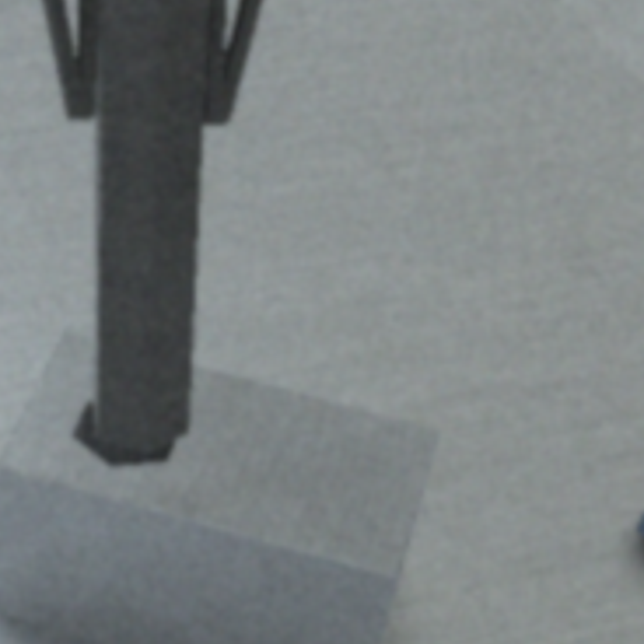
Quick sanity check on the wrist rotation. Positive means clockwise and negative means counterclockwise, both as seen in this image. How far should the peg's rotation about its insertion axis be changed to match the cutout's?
21°
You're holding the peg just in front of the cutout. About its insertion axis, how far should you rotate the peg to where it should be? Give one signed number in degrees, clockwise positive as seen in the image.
+21°
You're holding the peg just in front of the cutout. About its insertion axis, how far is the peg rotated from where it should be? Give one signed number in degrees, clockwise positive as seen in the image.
-21°
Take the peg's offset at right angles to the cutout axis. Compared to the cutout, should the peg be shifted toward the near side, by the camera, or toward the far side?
Toward the far side, 11.3 mm.
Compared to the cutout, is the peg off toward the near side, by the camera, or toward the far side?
Toward the near side, 11.3 mm.
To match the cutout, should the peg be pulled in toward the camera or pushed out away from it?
Pushed out
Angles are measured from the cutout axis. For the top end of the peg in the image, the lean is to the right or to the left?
left
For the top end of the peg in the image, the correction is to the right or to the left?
right
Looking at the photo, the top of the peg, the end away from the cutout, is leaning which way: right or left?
left
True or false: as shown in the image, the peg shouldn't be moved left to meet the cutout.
False
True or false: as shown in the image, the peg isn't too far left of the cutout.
True
